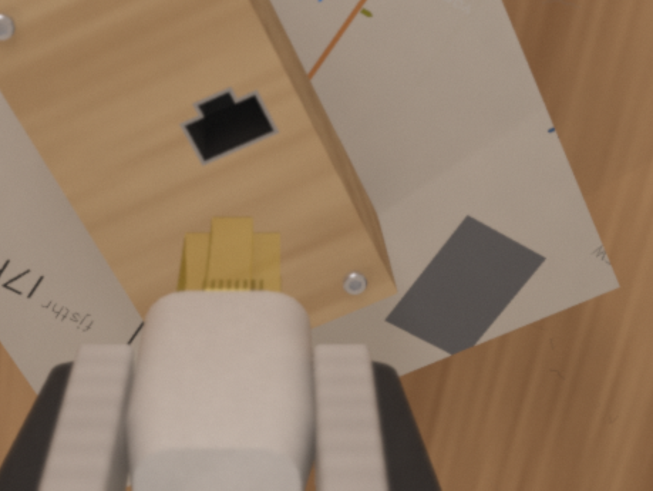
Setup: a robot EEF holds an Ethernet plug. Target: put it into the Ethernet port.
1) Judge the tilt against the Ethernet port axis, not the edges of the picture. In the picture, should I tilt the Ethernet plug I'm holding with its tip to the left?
Yes

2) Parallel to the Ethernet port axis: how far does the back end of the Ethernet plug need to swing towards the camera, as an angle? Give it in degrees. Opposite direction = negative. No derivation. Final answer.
-1

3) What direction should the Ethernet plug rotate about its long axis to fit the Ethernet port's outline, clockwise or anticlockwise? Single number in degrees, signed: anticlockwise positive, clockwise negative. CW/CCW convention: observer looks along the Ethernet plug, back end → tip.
25

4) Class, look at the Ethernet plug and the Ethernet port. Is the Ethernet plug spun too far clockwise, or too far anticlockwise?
clockwise
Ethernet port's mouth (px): x=229, y=128
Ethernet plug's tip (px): x=233, y=254
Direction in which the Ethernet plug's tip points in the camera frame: [0.00, -0.32, 0.95]
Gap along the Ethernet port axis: 33 mm
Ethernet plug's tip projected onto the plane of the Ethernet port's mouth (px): x=230, y=127
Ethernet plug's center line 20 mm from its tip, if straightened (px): x=235, y=367
